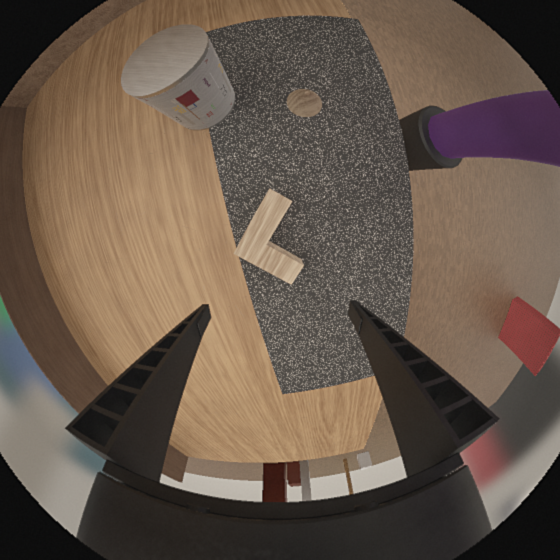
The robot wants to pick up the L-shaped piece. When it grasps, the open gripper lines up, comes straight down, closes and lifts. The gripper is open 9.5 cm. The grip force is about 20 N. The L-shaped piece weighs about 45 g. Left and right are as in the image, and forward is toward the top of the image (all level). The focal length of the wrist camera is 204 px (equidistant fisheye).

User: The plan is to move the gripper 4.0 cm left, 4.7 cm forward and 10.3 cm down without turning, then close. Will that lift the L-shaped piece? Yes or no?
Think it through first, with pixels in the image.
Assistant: Open fingertips: (200, 223) and (286, 218)
Their height above the table: 1.5 cm
Way in: clear.
The fingers overlap it by 0.8 cm from their tips.
Width at the pads: 2.7 cm
Once gripped, the pads press on it about 5° from head-on.
Weight: about 45 g
Center of mass: (268, 239), 2.4 cm horizontally from the middle of where it's gripped
The pads can hold that.
Answer: Yes
